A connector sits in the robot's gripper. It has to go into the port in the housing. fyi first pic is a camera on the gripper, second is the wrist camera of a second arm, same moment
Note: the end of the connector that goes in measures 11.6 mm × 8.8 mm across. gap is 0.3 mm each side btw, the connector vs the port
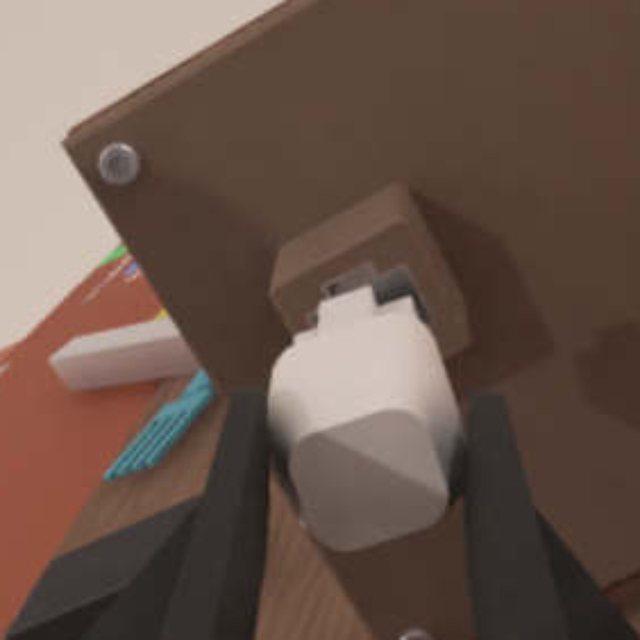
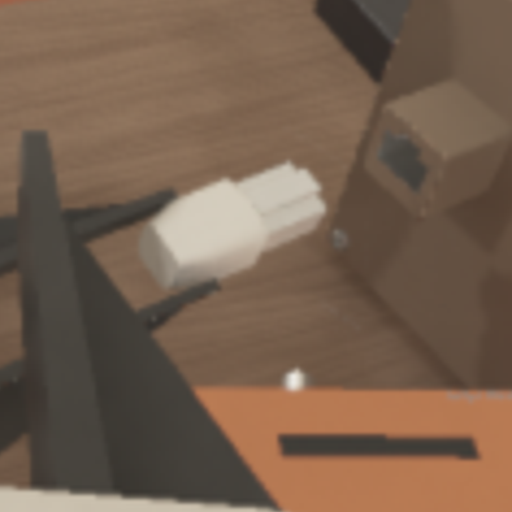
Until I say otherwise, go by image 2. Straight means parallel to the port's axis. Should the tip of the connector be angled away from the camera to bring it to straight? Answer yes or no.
no

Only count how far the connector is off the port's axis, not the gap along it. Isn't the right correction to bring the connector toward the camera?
No

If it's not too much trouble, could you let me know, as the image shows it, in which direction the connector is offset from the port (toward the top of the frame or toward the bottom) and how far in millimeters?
Toward the top of the frame, 1 mm

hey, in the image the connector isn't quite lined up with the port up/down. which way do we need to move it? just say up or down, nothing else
down

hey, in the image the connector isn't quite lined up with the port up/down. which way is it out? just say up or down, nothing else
up

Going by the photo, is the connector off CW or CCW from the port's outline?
It's off 10° CW.
